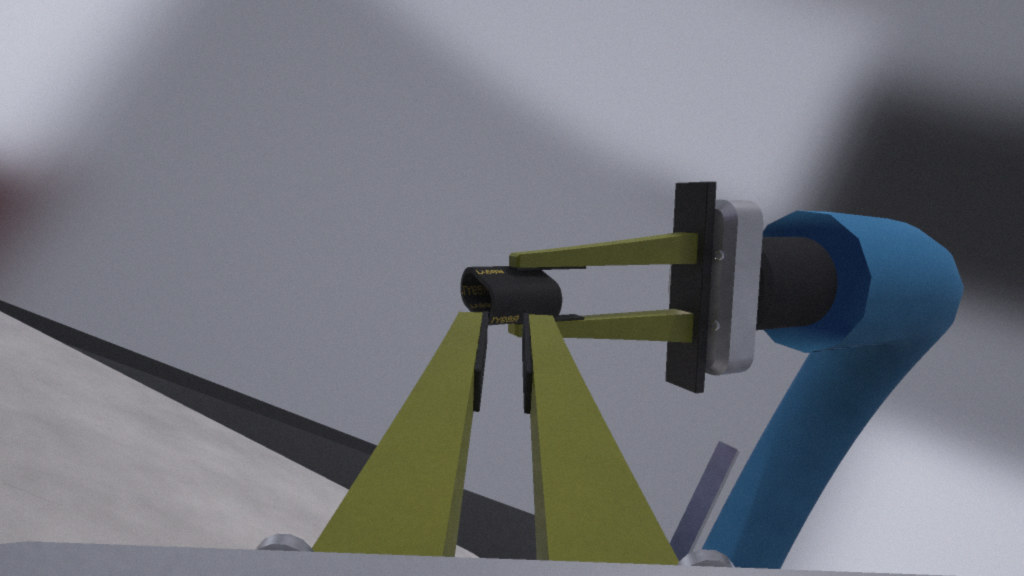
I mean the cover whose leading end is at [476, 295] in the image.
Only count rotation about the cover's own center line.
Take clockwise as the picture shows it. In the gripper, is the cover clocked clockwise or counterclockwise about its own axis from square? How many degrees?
Clockwise, 18.8°
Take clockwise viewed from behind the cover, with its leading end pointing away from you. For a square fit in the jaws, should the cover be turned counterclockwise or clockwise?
Clockwise
